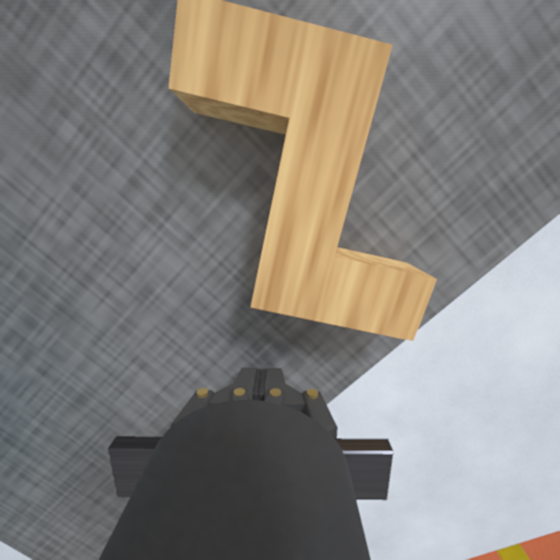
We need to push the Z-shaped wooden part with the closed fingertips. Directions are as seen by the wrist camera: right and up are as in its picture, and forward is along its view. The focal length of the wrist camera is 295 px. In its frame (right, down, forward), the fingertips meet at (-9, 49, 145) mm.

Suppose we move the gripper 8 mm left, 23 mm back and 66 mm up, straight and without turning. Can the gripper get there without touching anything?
No.

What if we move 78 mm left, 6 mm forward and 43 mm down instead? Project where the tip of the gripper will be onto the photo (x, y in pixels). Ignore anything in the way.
(108, 461)

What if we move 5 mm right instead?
(272, 380)
